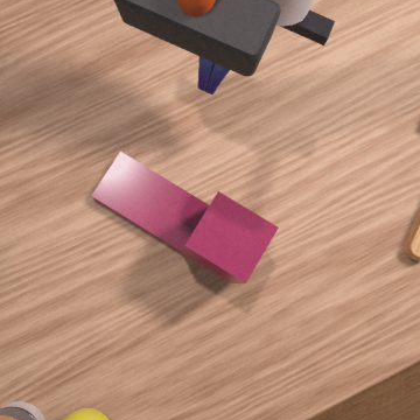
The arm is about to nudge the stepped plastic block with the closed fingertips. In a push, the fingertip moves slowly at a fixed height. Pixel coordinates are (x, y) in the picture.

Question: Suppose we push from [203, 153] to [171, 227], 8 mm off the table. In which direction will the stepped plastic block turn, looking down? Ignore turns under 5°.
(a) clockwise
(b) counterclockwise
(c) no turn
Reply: b
